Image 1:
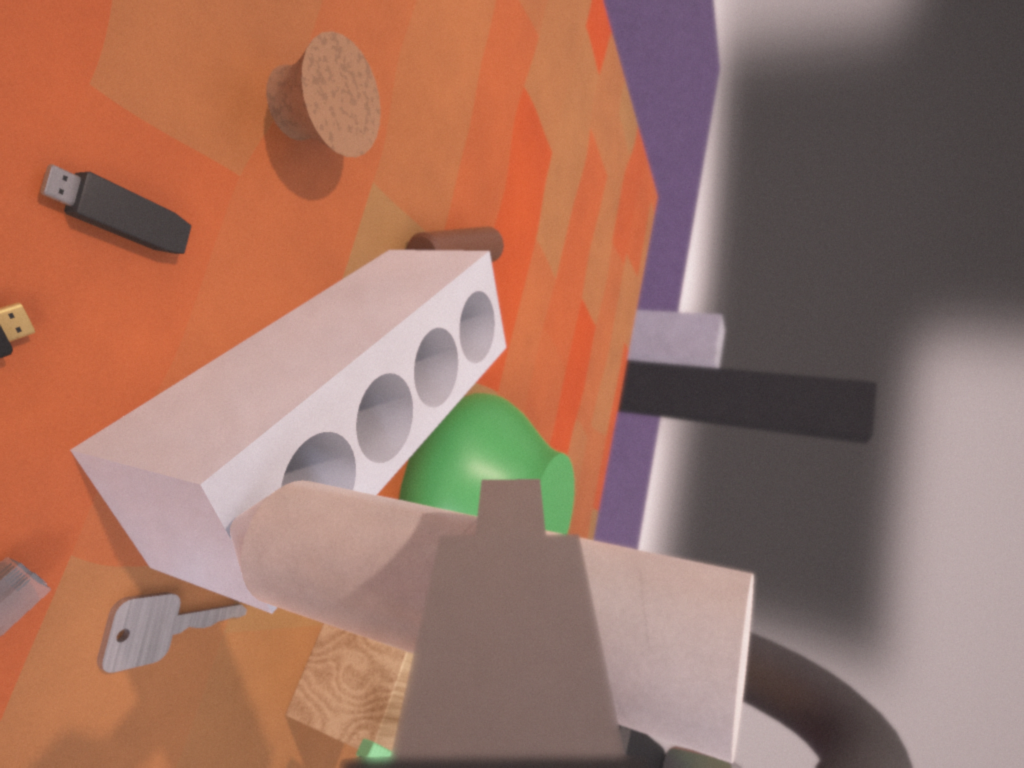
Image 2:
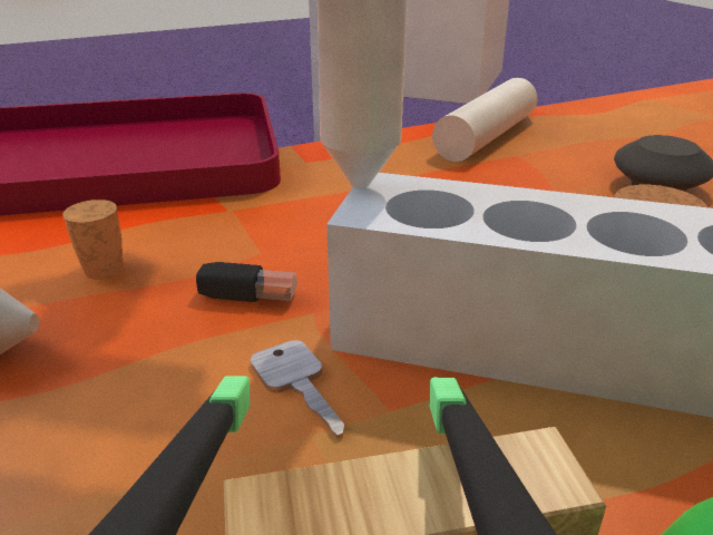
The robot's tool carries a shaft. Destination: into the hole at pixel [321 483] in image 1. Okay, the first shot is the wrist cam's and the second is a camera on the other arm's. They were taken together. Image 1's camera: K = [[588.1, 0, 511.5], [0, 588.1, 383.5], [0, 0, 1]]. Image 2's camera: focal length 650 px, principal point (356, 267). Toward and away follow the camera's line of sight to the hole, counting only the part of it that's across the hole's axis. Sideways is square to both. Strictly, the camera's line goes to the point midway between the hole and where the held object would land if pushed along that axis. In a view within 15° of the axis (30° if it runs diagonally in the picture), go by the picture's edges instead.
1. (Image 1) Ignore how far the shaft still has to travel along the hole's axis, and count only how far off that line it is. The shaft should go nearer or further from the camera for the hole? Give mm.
Further, 25 mm.

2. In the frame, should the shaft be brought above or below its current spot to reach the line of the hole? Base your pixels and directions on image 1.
Above
